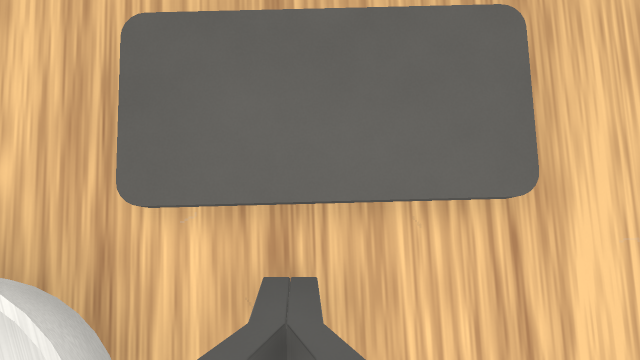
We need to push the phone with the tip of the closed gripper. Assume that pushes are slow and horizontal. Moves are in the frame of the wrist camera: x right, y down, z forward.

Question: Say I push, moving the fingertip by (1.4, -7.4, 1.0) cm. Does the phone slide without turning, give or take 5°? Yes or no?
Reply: Yes

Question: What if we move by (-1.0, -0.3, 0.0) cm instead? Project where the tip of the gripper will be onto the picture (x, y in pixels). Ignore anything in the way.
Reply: (262, 289)

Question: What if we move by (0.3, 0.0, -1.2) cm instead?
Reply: (298, 308)
